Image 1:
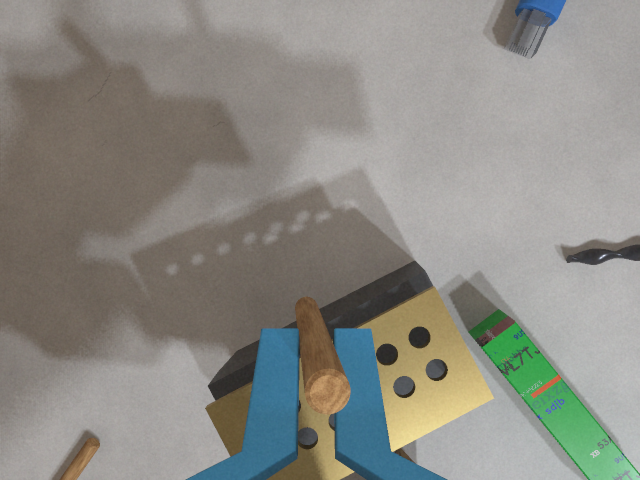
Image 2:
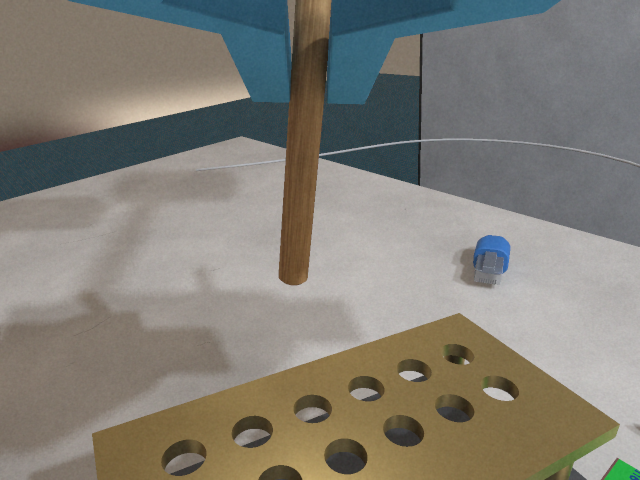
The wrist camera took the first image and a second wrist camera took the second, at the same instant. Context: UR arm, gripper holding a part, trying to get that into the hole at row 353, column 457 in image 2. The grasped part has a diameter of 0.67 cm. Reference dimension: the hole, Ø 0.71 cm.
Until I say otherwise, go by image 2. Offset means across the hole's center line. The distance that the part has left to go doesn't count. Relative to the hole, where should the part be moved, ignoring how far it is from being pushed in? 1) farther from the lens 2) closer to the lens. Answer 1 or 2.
2
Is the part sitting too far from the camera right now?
Yes
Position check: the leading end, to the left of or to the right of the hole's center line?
left
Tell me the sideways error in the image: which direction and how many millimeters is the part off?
Left, 37.3 mm
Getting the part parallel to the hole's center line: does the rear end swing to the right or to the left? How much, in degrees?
4° left
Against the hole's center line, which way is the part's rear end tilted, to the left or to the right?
right
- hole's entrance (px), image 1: (419, 337)
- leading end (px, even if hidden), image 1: (306, 307)
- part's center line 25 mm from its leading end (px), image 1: (310, 325)
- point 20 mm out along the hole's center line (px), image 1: (434, 353)
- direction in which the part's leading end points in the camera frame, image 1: [-0.06, -0.01, 1.00]
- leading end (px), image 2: (292, 279)
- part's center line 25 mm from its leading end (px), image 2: (300, 174)
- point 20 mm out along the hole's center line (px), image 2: (470, 272)
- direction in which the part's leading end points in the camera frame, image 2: [-0.09, 0.91, 0.41]
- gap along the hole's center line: 11.4 mm
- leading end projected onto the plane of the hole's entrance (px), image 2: (293, 321)
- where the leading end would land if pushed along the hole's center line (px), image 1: (307, 302)
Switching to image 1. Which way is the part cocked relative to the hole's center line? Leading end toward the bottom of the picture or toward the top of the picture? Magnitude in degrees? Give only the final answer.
1° up
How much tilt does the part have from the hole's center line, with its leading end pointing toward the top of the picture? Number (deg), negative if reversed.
1
